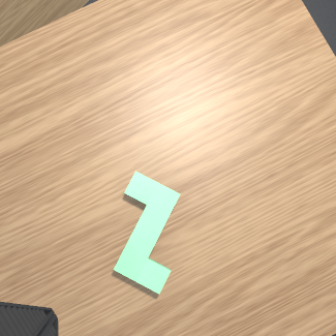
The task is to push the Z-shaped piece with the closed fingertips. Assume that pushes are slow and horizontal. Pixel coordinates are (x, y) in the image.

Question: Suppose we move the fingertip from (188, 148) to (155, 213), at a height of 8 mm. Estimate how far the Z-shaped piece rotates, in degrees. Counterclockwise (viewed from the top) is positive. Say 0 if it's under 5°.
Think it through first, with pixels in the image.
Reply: In the image, it goes mostly down.
The center of mass is at (147, 231).
The push's line passes through the center of mass.
Pushing down, through the center of mass, slides it with almost no turn.
Answer: 0
